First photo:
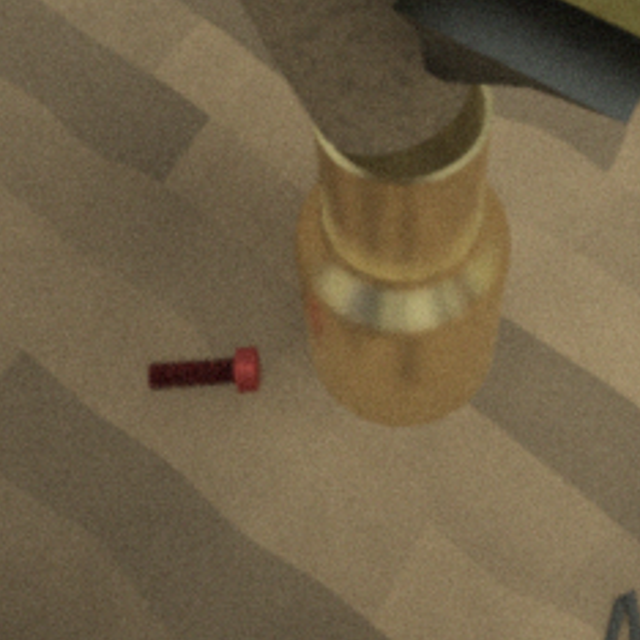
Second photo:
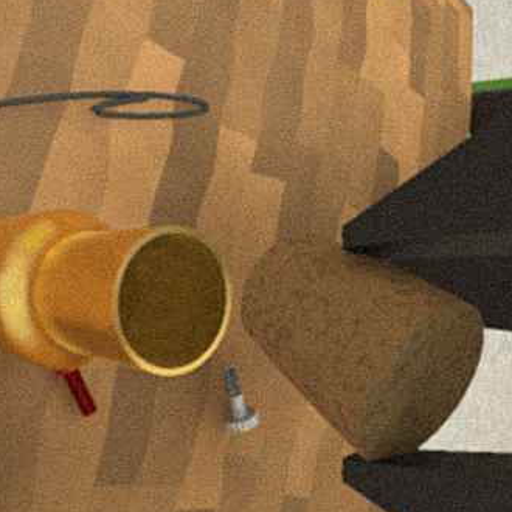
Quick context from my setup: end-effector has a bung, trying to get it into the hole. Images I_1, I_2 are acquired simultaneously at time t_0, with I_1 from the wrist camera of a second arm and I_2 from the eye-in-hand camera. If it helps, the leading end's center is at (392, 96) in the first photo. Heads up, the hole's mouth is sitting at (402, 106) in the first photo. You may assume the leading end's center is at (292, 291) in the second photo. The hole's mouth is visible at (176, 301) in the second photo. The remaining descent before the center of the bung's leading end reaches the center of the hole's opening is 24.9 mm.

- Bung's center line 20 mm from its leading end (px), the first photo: (357, 9)
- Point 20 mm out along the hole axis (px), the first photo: (403, 47)
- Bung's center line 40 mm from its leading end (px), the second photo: (420, 383)
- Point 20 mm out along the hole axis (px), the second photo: (232, 307)
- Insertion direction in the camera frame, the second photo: [-0.57, -0.14, 0.81]
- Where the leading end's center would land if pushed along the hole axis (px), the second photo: (219, 285)
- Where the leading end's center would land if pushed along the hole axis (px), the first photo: (392, 168)
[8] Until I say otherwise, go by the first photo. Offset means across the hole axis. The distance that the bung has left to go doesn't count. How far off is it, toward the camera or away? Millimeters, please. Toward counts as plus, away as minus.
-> +14 mm
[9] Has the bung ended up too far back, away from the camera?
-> No
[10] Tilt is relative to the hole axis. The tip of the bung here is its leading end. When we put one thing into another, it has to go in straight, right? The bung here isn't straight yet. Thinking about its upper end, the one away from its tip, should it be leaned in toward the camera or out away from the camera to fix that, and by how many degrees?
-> In toward the camera, 15 degrees.
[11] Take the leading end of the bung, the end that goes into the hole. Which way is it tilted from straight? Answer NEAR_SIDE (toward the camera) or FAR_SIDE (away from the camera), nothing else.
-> NEAR_SIDE
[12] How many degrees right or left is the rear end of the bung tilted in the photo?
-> 17° left.
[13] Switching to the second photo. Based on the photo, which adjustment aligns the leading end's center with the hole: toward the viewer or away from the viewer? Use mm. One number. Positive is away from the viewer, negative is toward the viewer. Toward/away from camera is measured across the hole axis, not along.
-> -14
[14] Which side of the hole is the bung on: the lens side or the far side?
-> the far side
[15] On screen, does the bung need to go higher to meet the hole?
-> No
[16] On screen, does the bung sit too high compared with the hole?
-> Yes
